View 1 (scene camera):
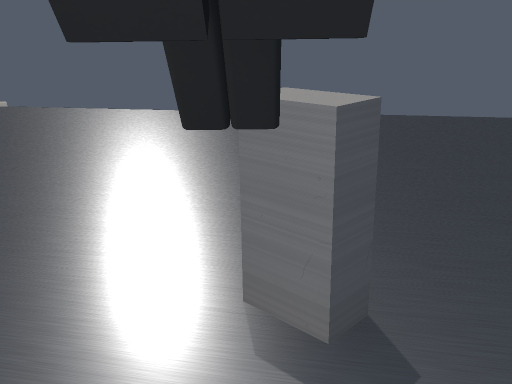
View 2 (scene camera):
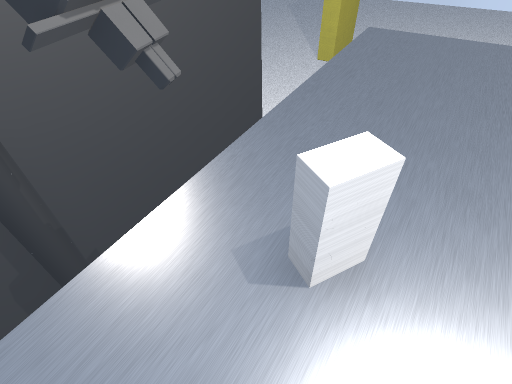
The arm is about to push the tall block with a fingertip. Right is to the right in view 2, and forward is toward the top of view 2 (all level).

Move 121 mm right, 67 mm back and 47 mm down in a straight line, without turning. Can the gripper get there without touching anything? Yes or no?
No
